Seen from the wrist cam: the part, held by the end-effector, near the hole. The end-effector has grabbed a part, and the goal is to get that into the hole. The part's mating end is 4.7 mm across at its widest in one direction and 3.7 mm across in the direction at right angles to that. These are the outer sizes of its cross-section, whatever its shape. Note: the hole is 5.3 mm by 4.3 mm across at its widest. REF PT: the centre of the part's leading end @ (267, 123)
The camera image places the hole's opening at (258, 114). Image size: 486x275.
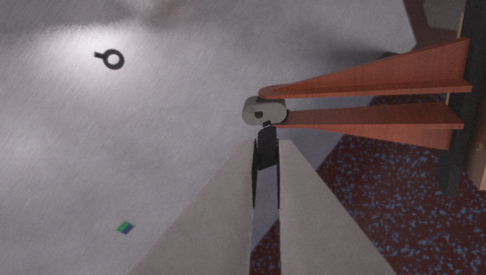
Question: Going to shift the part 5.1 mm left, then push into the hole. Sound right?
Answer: No. Turn the part 18.6° clockwise, as seen from its rear end. Then make that move, and slide it straight in.
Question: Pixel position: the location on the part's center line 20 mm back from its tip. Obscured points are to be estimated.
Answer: (266, 141)
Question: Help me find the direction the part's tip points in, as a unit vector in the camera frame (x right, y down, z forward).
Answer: [0.07, -0.49, 0.87]
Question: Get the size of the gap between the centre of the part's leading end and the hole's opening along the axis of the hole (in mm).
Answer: 11.8
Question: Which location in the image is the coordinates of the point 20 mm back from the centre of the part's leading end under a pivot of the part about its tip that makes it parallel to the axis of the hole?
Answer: (266, 140)
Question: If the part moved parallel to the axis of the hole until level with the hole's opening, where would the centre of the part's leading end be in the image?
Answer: (267, 114)
